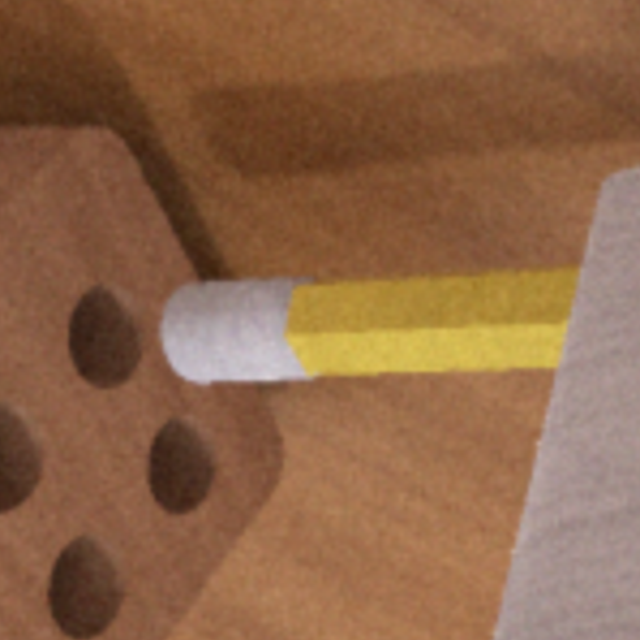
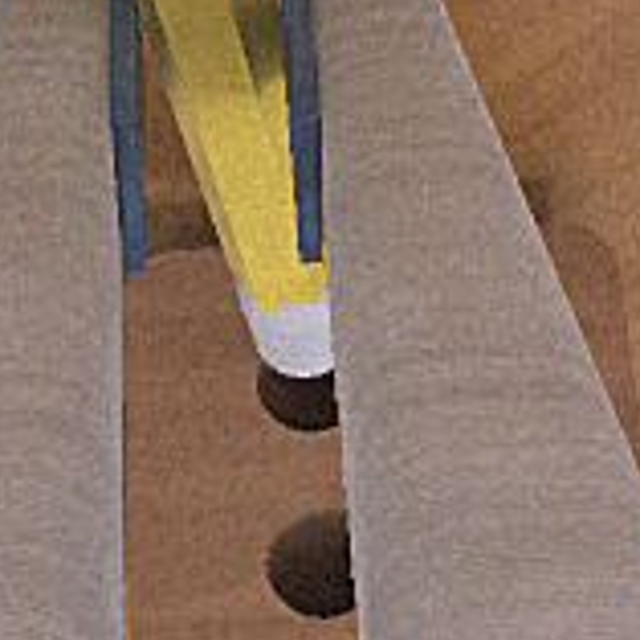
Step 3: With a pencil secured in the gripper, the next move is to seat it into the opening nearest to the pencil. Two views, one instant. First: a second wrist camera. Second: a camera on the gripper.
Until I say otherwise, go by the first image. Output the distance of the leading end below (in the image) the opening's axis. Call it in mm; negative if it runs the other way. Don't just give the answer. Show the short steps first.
Leading end at (187, 332), opening at (107, 336)
Gap along the axis ≈ 7.6 mm
Pushed straight in, it lands at (112, 330)
Its miss has a component of 6.0 px toward the top of the picture
Scale that way ≈ 12.67 px/mm
Offset = 6.0 / 12.67 = 0.5 mm
=> -0.5

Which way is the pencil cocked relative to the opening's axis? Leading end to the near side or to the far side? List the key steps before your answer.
Leading end at (187, 332)
30 mm back along its center line: (507, 317)
If it were straight, that would be at (518, 342)
The difference has a component of 10.2 px to the near side
At about 7.44 px/mm, that's 10.2 / 7.44 = 1.4 mm
Its tail end leans asin(1.4 / 30) = 3° that way, so its leading end points to the far side
=> Far side

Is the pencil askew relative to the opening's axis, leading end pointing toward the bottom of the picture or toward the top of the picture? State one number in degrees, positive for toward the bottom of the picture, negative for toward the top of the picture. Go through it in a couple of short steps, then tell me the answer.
Leading end at (187, 332)
30 mm back along its center line: (507, 317)
If it were straight, that would be at (518, 342)
The difference has a component of 24.5 px toward the top of the picture
At about 14.05 px/mm, that's 24.5 / 14.05 = 1.7 mm
Its tail end leans asin(1.7 / 30) = 3° that way, so its leading end points toward the bottom of the picture
=> 3
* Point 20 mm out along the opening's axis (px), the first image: (313, 342)
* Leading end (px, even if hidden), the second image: (307, 331)
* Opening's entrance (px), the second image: (312, 378)
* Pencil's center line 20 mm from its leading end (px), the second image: (271, 215)
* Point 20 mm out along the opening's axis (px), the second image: (300, 271)
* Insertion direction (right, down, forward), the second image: [0.04, 0.47, 0.88]
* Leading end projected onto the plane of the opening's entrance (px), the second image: (311, 369)
